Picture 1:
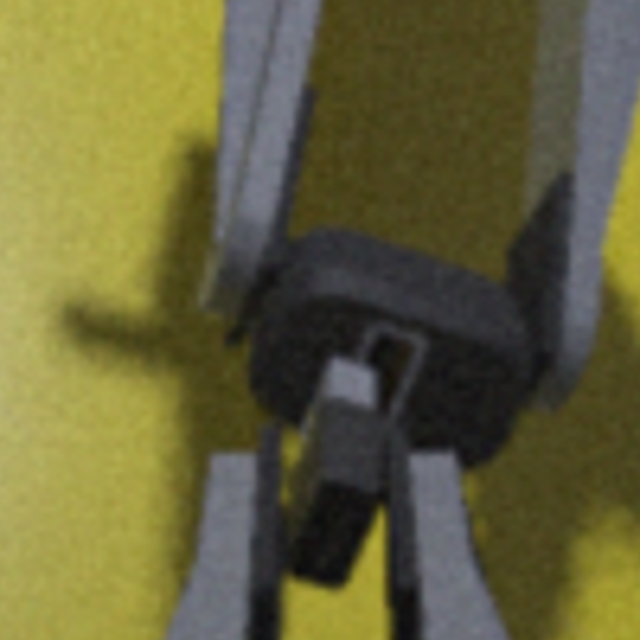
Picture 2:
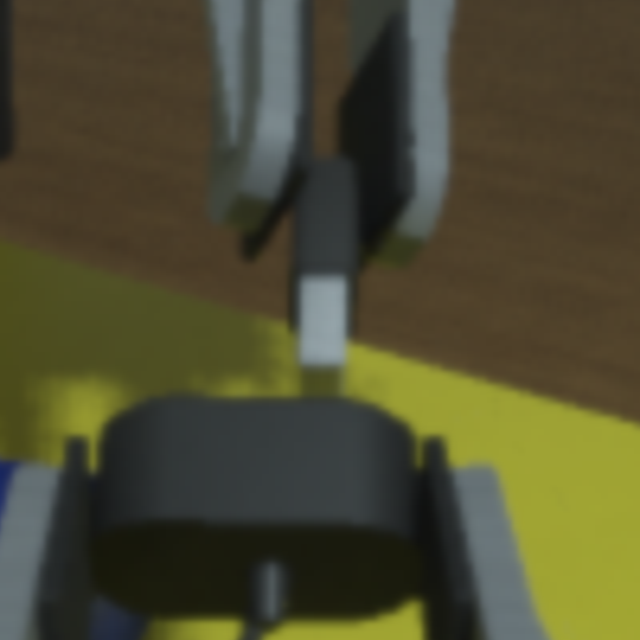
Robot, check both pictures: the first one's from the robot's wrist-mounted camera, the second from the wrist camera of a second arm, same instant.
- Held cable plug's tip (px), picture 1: (336, 404)
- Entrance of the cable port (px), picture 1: (380, 378)
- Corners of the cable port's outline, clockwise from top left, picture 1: (376, 329), (419, 343), (383, 425), (341, 411)
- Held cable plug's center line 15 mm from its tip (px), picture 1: (334, 468)
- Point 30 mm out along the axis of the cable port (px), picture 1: (387, 504)
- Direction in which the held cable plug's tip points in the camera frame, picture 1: [0.02, -0.32, 0.95]
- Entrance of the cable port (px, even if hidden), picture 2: (273, 441)
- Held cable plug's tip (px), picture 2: (320, 393)
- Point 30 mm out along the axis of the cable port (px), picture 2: (279, 223)
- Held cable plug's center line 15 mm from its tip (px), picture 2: (323, 285)
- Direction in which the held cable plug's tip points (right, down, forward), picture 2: [-0.04, 0.76, -0.65]
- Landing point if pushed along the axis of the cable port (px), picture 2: (320, 450)
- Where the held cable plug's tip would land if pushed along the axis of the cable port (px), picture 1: (336, 376)
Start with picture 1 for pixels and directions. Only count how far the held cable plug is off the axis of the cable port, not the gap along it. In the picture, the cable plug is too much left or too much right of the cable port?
Too much left
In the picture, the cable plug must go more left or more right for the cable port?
More right
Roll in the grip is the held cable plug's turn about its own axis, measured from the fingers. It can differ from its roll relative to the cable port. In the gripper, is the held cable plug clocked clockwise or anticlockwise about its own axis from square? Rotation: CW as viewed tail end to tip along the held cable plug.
Clockwise
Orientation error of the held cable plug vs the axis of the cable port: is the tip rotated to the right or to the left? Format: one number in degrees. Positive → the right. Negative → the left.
+1
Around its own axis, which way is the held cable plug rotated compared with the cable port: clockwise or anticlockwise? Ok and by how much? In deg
Anticlockwise, 1°
